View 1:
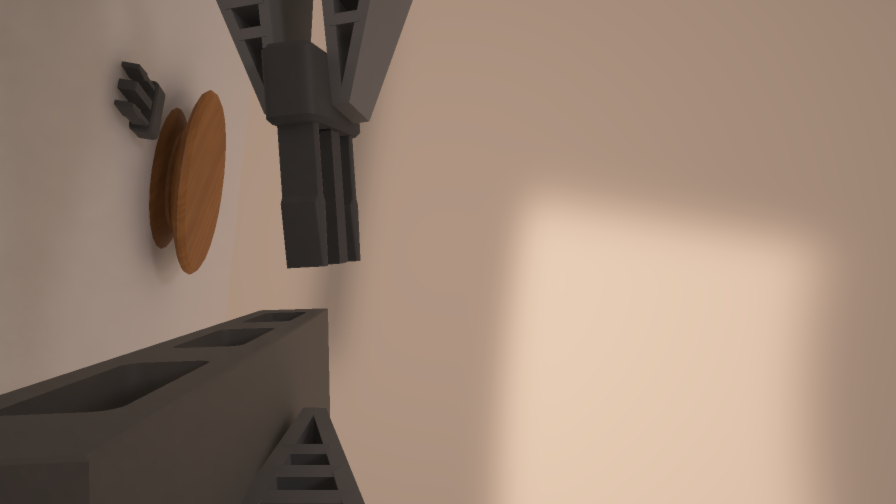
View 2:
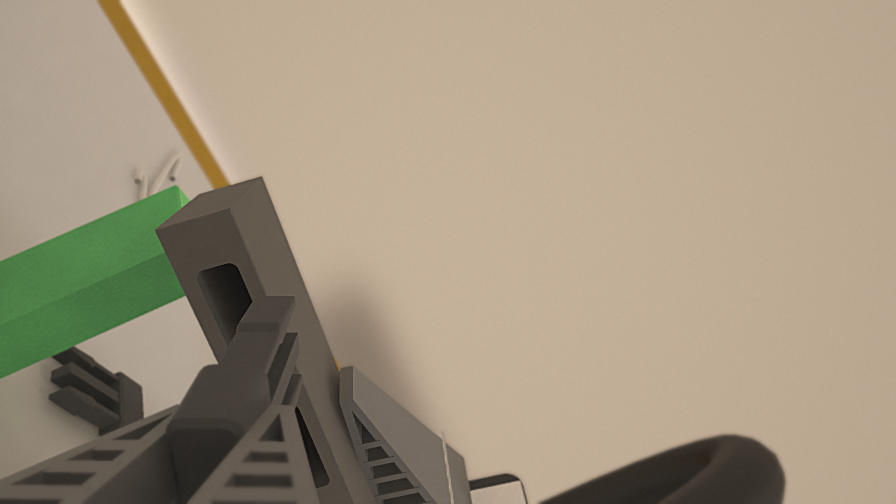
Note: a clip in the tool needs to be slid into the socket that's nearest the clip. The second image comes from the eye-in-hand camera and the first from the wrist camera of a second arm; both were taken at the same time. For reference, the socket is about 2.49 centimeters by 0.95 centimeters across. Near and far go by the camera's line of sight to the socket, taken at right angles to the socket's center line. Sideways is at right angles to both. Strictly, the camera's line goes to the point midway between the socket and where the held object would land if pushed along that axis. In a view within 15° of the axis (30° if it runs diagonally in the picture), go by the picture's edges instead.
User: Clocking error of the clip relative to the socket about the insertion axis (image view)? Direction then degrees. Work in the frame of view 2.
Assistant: CW 17 deg
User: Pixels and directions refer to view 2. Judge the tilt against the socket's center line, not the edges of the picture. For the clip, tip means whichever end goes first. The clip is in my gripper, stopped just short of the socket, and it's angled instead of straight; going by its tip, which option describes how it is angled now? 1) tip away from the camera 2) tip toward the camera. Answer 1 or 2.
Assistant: 2
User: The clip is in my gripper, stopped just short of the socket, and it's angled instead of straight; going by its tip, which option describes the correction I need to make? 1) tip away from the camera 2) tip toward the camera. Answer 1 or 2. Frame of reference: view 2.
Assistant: 1
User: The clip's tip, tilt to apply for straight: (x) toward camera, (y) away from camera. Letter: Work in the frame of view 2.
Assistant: y
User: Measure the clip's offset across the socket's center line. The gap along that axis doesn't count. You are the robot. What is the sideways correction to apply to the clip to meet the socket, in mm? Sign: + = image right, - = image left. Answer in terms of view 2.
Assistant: -10.4 mm
